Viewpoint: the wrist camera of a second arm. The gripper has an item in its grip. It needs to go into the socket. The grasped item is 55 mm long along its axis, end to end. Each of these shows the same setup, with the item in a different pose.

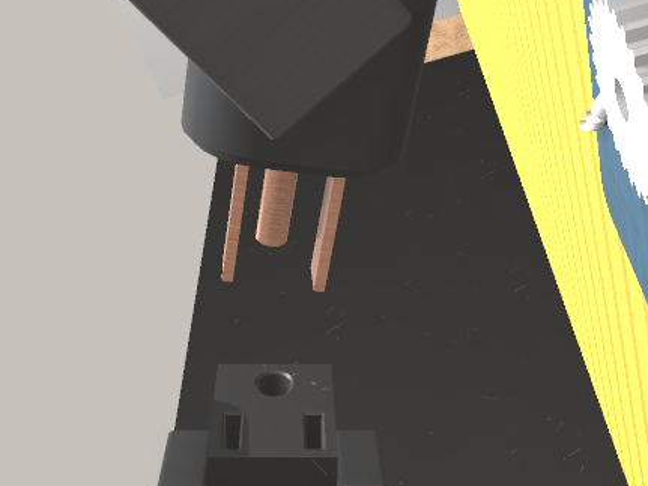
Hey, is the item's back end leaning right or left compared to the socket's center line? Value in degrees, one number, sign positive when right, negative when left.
+9

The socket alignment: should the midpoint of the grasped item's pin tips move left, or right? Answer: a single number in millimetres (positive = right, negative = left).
+0.1

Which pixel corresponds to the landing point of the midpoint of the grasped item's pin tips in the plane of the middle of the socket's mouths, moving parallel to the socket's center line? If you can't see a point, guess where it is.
(273, 405)

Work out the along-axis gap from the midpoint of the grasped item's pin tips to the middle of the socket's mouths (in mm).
27.3 mm

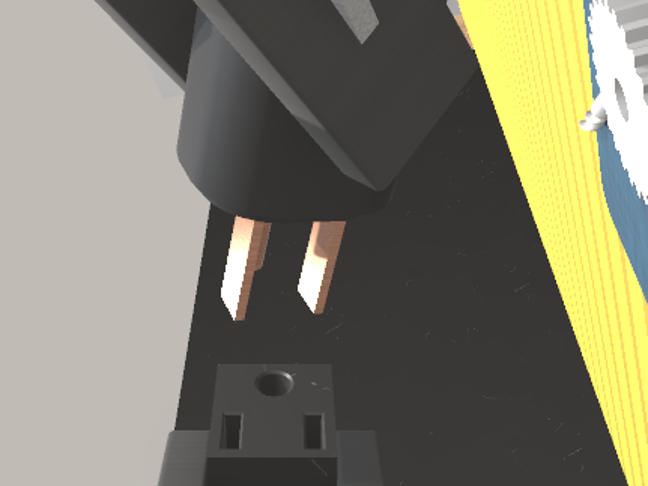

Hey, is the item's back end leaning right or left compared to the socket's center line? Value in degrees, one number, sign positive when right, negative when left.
+11

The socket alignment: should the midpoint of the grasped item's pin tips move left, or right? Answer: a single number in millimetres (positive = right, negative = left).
+1.9

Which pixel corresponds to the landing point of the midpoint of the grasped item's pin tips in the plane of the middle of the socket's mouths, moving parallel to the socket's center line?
(261, 386)

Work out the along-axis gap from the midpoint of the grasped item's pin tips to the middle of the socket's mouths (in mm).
19.6 mm

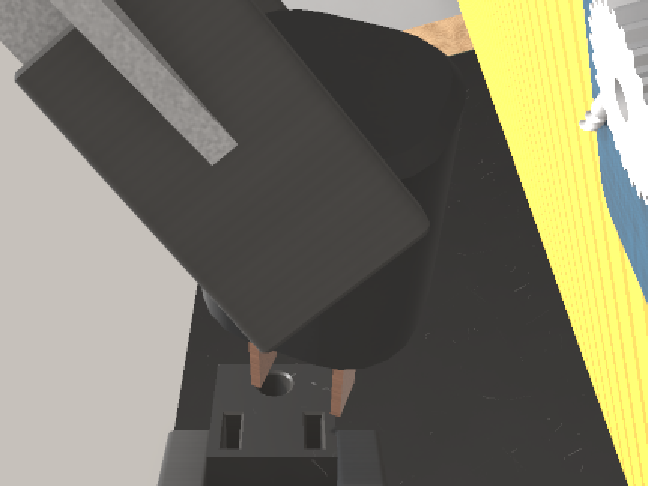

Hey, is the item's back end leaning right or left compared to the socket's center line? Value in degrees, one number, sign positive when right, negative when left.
0

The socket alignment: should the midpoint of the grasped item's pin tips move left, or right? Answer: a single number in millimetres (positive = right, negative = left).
-6.5

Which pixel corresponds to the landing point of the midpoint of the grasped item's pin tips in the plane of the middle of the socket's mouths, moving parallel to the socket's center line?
(314, 405)

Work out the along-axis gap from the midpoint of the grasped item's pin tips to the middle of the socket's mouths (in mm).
9.5 mm

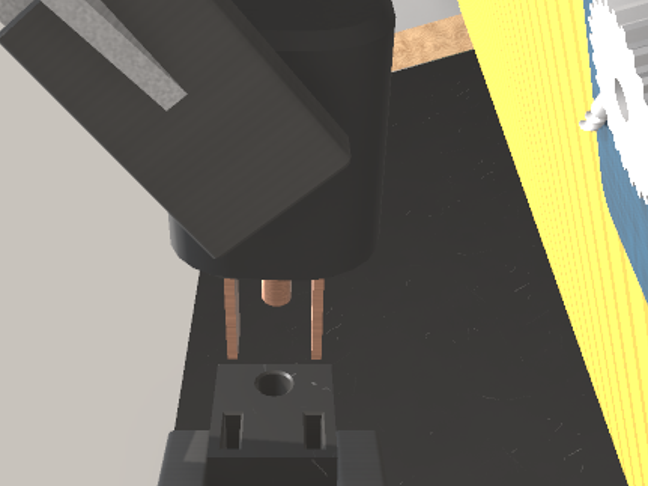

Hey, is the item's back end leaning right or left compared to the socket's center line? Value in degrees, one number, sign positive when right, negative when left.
0

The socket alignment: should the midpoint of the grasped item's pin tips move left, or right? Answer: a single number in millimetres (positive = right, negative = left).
-0.5

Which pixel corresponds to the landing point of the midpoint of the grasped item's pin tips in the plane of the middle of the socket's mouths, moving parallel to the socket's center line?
(276, 382)

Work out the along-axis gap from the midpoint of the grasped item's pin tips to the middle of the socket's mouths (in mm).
11.9 mm

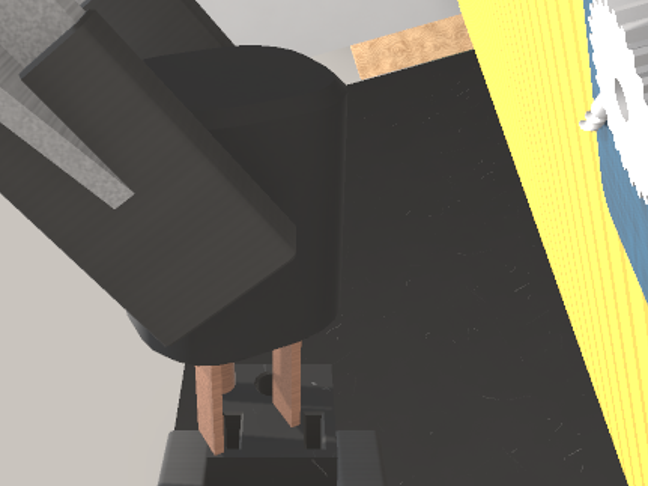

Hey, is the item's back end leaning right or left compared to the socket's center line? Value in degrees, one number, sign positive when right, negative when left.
0

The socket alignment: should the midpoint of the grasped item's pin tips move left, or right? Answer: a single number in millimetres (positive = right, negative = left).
+6.0

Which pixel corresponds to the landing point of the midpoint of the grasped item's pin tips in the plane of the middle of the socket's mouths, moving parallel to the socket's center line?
(235, 412)

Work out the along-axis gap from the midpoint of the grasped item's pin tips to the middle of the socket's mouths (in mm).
0.9 mm

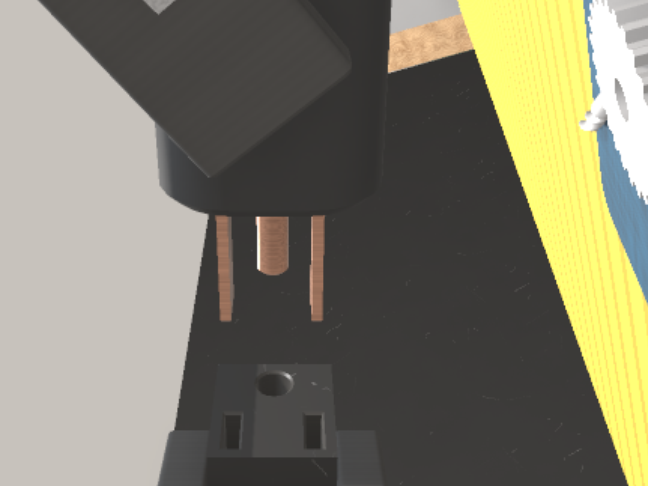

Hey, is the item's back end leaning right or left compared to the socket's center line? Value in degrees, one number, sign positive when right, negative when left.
0

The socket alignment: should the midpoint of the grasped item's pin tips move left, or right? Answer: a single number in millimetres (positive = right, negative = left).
0.0

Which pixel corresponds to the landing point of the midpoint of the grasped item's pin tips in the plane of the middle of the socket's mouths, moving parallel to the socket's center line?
(273, 407)

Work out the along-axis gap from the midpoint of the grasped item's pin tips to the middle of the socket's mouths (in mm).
22.2 mm

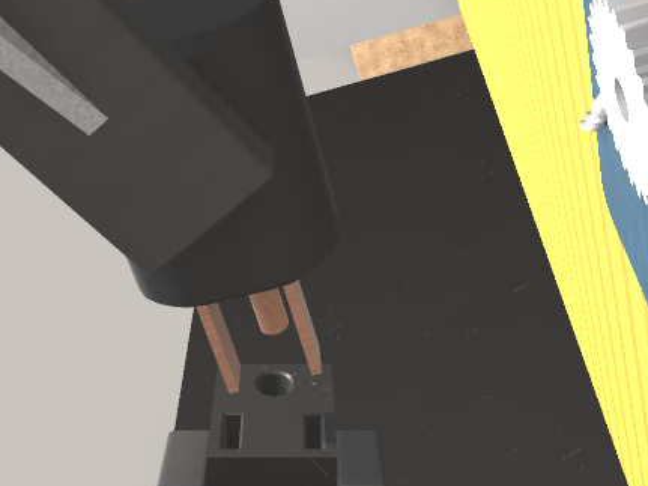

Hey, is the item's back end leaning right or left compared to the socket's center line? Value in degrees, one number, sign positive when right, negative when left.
-15

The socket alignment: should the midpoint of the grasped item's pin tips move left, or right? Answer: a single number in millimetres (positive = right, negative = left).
-0.4

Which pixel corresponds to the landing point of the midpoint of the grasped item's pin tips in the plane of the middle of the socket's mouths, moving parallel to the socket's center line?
(276, 397)

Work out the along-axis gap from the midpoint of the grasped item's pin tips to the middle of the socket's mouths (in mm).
9.5 mm
